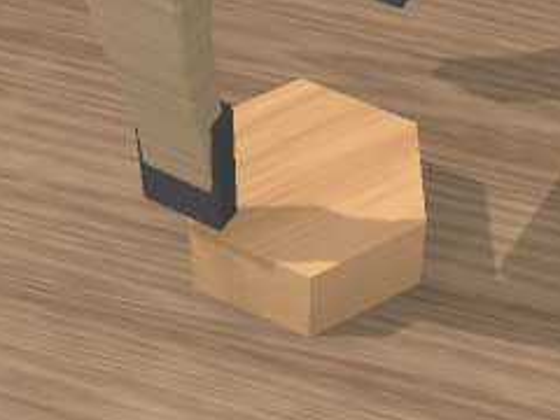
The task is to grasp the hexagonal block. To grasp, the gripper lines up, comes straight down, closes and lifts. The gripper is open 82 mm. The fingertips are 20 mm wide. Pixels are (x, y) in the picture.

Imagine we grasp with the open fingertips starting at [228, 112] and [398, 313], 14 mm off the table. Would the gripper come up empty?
No.
